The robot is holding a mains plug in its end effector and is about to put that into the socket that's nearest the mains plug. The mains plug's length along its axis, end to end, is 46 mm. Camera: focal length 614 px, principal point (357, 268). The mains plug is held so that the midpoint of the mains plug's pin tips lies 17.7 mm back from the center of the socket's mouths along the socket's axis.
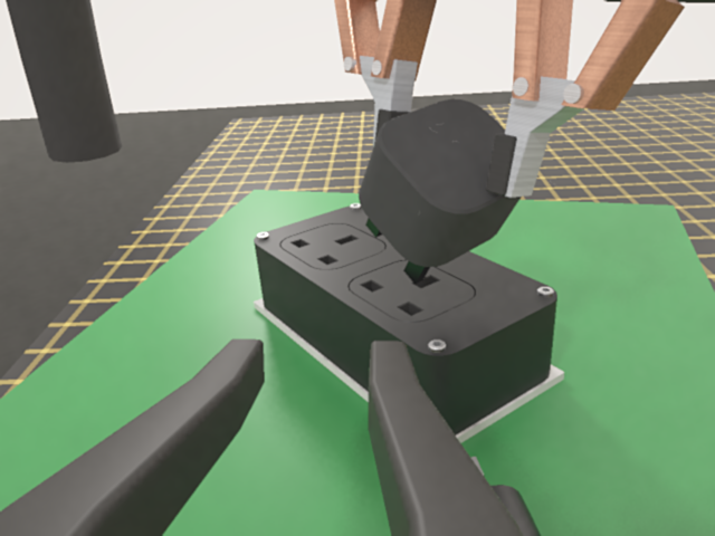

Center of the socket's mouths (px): (410, 288)
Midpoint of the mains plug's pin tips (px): (413, 242)
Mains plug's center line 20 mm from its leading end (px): (431, 206)
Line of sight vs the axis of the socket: 61°
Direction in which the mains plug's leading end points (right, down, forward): [-0.21, 0.55, 0.80]
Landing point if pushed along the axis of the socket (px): (414, 286)
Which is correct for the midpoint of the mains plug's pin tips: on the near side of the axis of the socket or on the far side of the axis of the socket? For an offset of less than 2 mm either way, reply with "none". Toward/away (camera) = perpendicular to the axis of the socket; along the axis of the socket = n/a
none
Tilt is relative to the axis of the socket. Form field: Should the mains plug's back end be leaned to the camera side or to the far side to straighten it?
The back end should be leaned 28° to the far side.
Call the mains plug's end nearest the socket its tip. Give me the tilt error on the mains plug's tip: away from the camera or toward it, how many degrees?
Away from the camera, 28°
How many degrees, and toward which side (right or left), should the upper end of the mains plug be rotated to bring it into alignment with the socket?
17° to the left
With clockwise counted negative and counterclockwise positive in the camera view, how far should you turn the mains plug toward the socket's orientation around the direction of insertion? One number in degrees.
-3°
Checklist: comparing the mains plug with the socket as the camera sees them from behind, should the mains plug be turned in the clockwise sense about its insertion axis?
Yes
